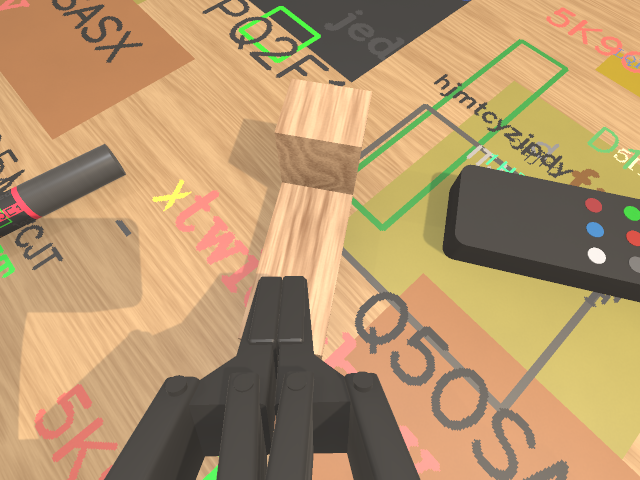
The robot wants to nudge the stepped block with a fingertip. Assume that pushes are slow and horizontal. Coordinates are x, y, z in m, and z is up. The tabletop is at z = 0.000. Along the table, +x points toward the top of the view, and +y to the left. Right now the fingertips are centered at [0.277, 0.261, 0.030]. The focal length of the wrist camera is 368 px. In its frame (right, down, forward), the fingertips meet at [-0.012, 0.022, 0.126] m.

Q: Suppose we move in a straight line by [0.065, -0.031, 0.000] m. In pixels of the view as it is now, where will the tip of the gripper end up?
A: [366, 148]

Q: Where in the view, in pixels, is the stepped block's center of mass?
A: [313, 200]

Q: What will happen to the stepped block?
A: It slides, and turns counterclockwise by about 15° (seen from above).

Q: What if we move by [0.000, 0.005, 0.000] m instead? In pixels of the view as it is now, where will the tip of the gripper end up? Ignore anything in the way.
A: [270, 303]

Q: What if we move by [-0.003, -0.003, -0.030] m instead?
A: [297, 327]

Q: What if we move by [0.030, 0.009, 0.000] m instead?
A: [264, 224]

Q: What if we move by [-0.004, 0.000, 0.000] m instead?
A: [283, 314]
